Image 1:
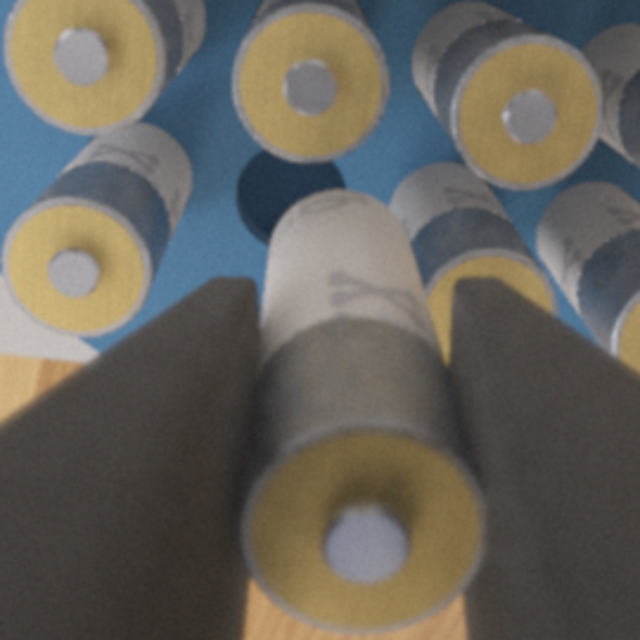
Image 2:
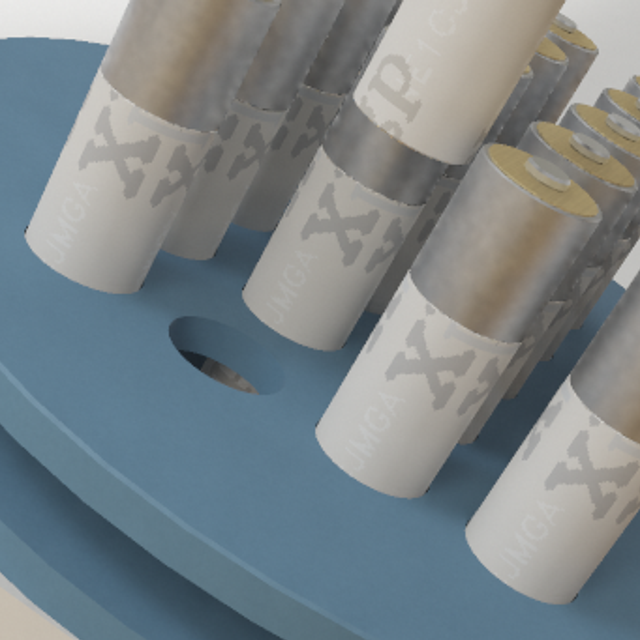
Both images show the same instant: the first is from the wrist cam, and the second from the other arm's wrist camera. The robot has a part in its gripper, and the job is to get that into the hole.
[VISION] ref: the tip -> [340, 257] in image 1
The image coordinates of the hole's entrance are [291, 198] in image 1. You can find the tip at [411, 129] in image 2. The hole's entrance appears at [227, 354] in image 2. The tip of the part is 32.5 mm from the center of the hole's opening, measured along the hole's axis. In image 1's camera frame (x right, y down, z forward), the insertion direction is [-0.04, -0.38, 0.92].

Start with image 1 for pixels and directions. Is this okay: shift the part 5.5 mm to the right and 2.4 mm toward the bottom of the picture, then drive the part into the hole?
Not yet. That move goes the wrong way. Shift the part 5.5 mm to the left and 2.4 mm toward the bottom of the picture. Then push it straight in.
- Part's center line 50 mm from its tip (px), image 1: [365, 535]
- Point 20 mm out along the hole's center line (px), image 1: [288, 243]
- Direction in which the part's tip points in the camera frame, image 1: [-0.04, -0.38, 0.92]
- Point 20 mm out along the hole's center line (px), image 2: [307, 207]
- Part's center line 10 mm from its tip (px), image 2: [458, 46]
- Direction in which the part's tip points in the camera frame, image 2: [-0.47, 0.75, 0.46]
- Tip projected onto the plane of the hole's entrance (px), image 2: [274, 372]
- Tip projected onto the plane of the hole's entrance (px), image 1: [332, 179]
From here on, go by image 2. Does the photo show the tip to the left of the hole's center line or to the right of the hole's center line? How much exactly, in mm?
Right, 5.7 mm
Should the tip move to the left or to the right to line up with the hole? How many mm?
Left, 5.7 mm
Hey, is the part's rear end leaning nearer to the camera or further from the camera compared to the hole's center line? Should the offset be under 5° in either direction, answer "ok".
ok
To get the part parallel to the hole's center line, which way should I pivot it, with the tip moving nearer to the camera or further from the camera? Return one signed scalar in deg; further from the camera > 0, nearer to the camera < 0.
0
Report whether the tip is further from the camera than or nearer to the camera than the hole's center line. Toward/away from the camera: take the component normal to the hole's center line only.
Further
